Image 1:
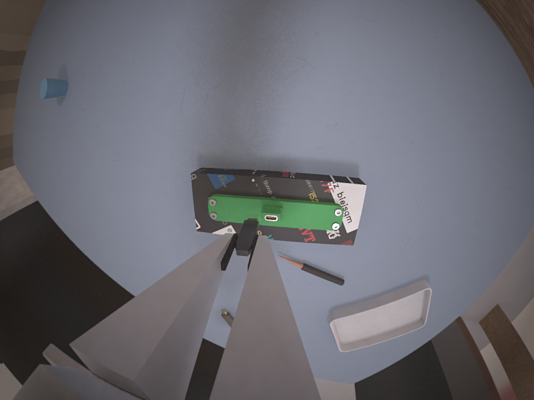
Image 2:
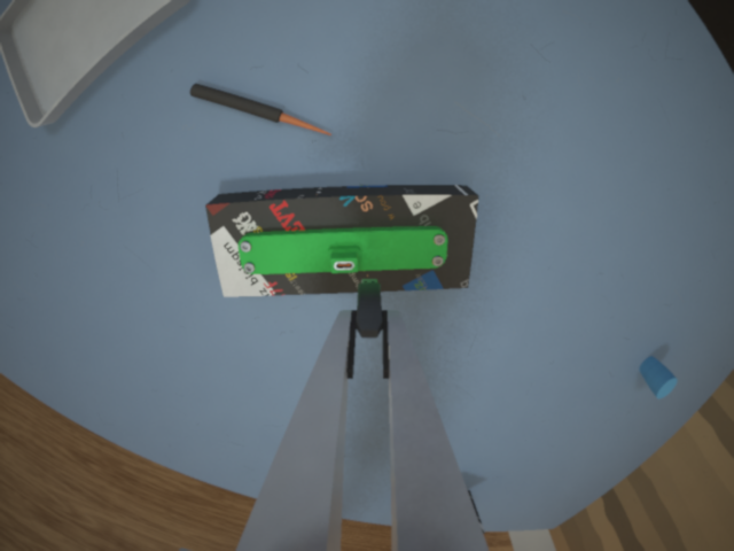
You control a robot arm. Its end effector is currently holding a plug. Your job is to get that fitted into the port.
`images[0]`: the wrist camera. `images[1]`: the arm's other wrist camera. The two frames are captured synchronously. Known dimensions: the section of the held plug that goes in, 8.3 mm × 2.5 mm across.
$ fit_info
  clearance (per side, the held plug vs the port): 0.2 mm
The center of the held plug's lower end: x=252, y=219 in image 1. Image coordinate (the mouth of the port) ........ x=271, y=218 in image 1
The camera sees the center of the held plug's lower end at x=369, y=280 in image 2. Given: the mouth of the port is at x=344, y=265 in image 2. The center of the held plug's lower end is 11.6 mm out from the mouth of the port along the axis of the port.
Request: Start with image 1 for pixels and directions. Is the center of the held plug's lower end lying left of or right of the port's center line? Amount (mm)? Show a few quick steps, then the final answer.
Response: Leading end at x=252, y=219, port at x=271, y=218
Gap along the axis ≈ 11.6 mm
Pushed straight in, it lands at x=255, y=213
Its miss has a component of 16.4 px left
Scale that way ≈ 1.25 px/mm
Offset = 16.4 / 1.25 = 13.1 mm
Answer: Left, 13.1 mm
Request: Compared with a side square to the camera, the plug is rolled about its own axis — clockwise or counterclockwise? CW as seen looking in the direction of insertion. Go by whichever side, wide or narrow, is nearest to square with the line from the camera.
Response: Counterclockwise
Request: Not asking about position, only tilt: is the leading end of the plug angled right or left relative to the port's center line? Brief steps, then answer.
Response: Leading end at x=252, y=219
30 mm back along its center line: x=246, y=240
If it were straight, that would be at x=243, y=240
The difference has a component of 2.3 px right
At about 1.59 px/mm, that's 2.3 / 1.59 = 1.4 mm
Its back end leans asin(1.4 / 30) = 3° that way, so its leading end points left
Answer: Left
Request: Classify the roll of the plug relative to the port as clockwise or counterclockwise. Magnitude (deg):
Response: 0°
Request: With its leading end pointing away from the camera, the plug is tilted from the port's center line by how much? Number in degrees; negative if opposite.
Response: 1
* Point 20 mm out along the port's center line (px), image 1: x=268, y=230
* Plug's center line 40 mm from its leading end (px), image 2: x=369, y=328
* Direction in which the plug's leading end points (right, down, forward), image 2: [-0.02, -0.46, 0.89]
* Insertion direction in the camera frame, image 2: [-0.07, -0.46, 0.89]
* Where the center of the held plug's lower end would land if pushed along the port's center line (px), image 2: x=368, y=270
